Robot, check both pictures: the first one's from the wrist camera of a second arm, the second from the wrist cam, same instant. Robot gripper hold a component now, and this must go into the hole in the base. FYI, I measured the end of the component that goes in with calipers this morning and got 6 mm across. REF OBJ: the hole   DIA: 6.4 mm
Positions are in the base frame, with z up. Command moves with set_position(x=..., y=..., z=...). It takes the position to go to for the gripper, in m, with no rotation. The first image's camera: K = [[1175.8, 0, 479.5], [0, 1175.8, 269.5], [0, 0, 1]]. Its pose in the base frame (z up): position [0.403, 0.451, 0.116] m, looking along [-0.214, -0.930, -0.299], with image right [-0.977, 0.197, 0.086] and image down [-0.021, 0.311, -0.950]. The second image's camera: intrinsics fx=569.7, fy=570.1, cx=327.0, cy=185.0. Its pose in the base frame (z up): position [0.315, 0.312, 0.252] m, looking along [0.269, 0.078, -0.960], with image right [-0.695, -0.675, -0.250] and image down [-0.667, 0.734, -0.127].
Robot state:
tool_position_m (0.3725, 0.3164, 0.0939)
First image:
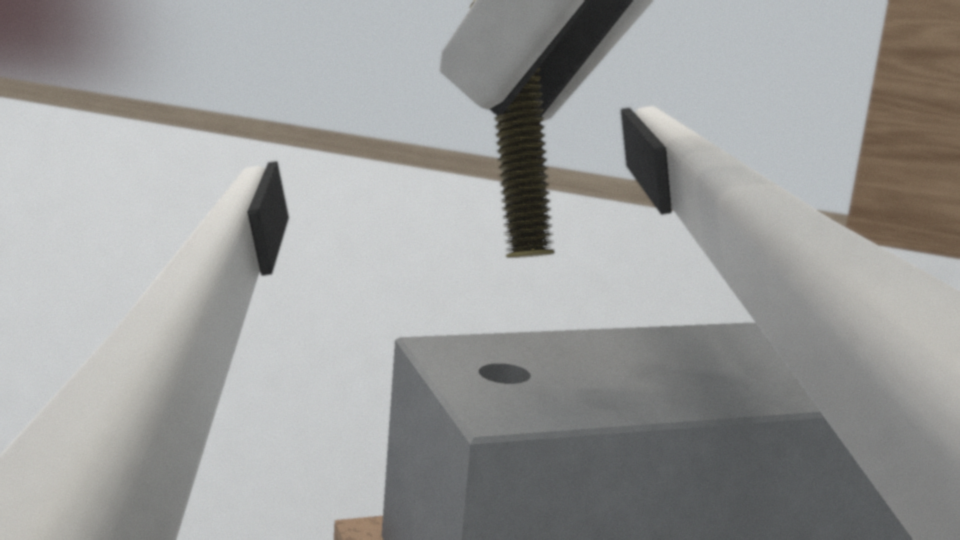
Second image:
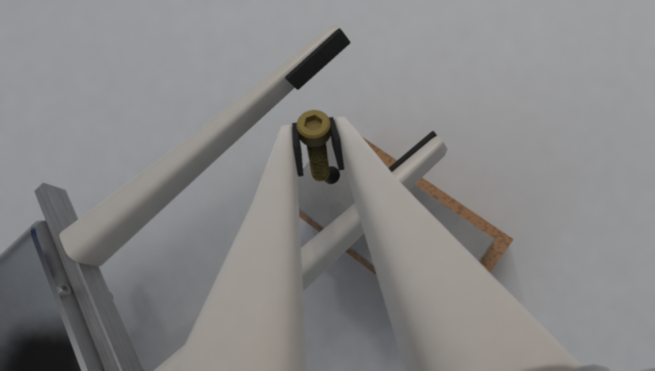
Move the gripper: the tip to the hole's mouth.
set_position(x=0.3739, y=0.3153, z=0.0787)
